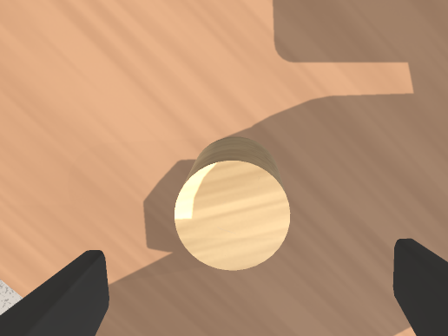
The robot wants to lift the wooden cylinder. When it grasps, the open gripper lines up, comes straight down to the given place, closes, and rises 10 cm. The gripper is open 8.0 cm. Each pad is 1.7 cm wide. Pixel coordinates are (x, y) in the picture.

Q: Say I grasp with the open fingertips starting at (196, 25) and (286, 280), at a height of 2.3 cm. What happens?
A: It's held firmly, and lifts cleanly.
